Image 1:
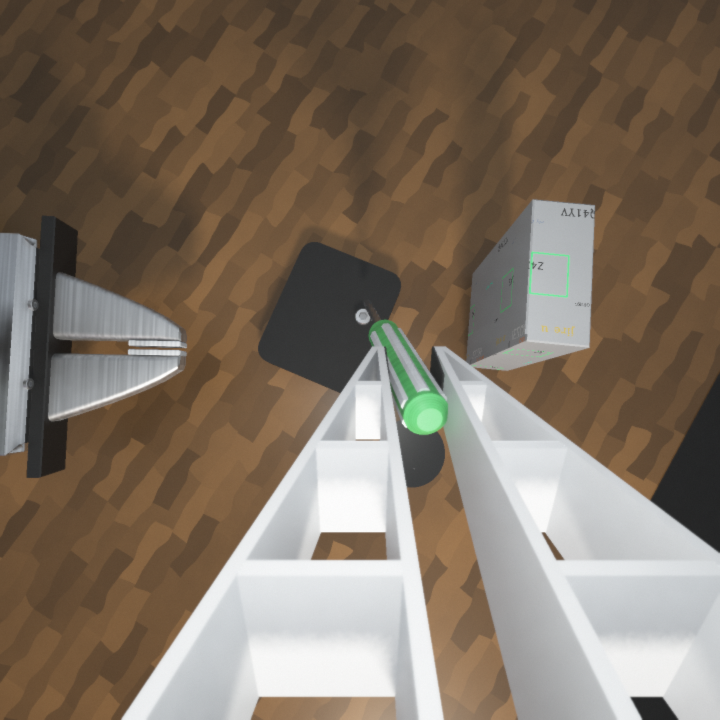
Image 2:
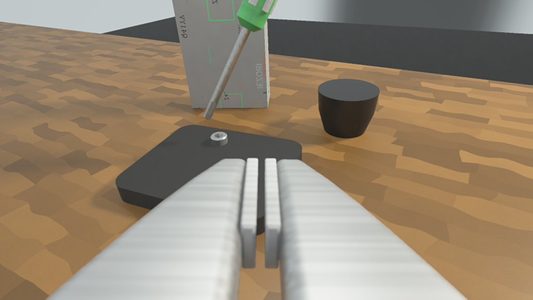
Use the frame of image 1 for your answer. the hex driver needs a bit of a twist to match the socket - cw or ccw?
cw
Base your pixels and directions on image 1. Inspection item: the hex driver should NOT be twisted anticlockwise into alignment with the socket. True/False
True
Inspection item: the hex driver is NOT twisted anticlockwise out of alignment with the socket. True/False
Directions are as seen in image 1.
False
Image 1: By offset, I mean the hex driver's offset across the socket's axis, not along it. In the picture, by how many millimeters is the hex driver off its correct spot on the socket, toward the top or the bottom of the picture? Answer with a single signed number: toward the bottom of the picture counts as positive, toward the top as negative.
-5.1 mm
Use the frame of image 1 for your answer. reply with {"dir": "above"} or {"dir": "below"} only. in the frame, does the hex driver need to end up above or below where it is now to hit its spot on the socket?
{"dir": "below"}
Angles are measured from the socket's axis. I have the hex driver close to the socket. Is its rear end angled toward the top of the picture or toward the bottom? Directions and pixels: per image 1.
Bottom
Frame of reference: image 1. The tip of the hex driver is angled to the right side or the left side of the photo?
It is angled to the left side.
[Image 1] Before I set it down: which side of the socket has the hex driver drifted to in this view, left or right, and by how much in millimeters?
Right, 2.0 millimeters
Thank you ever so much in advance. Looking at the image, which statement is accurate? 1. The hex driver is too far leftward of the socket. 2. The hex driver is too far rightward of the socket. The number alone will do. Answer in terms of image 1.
2
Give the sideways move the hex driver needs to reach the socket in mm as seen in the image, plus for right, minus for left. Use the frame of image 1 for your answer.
-2.0 mm
